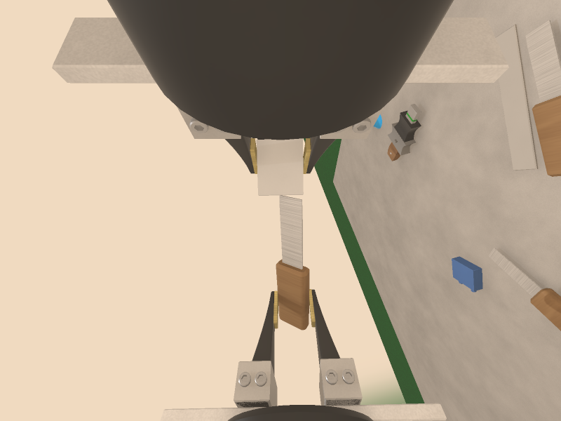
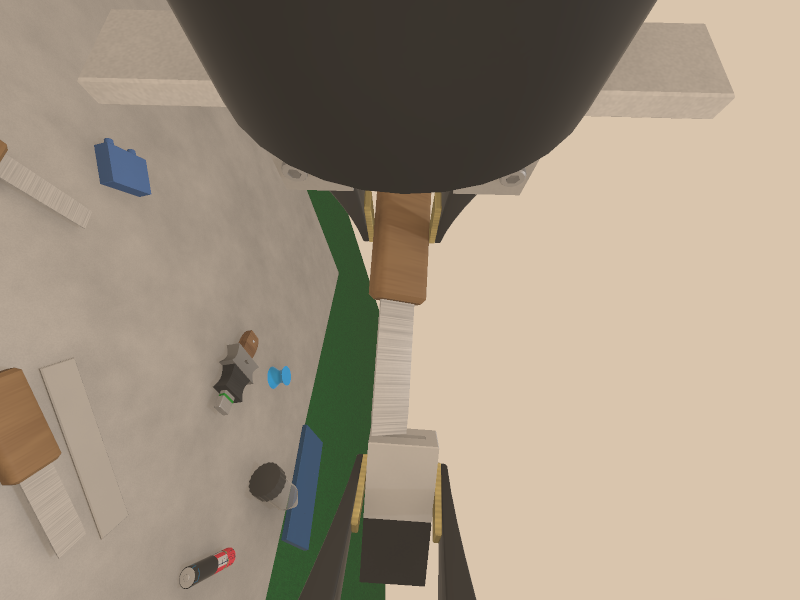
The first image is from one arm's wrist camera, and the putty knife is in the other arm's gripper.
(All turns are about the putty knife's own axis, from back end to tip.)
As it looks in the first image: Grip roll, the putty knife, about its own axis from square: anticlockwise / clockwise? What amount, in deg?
Clockwise, 31°
